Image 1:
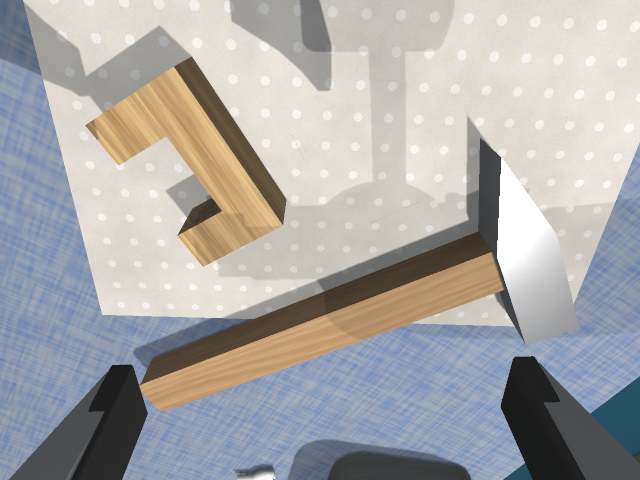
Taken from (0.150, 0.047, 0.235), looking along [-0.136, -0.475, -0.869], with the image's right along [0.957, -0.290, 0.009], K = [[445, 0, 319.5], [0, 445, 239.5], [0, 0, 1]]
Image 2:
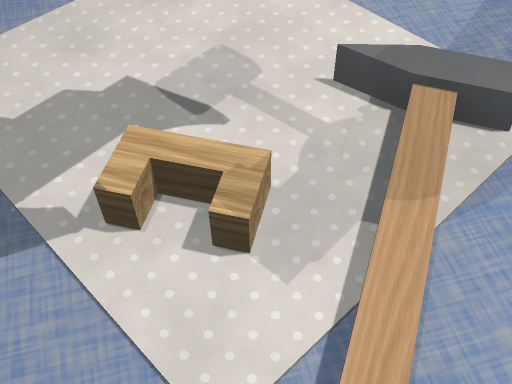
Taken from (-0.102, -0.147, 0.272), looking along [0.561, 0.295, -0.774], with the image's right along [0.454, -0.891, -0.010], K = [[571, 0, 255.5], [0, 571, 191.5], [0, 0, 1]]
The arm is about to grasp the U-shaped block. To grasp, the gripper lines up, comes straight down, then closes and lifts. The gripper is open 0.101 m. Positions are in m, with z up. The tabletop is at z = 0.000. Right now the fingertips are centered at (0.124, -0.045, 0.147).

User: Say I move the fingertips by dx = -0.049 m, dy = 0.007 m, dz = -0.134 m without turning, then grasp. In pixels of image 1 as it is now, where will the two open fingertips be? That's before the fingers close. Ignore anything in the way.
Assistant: (137, 206) and (322, 202)

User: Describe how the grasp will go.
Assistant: It's held firmly, and lifts cleanly.
